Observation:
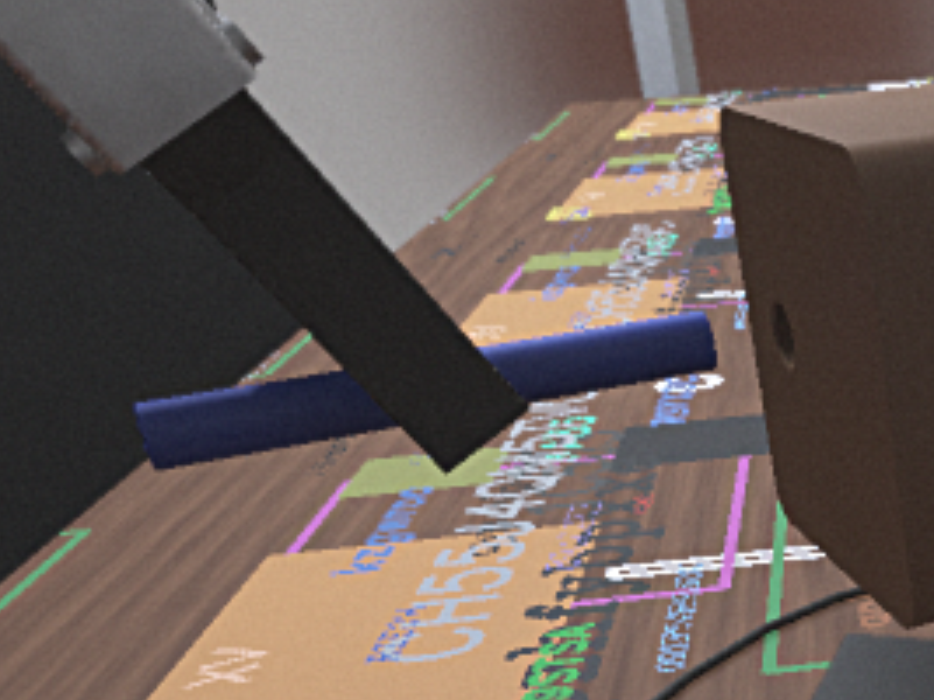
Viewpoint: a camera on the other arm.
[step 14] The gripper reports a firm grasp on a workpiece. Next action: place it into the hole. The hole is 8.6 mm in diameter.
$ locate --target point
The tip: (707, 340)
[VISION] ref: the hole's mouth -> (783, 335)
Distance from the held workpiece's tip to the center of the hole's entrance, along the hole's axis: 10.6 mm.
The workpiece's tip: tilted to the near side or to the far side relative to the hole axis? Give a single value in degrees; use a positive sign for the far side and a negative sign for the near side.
0
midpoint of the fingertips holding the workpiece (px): (468, 413)
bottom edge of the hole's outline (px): (789, 365)
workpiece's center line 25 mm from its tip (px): (519, 373)
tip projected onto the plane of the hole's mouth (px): (781, 327)
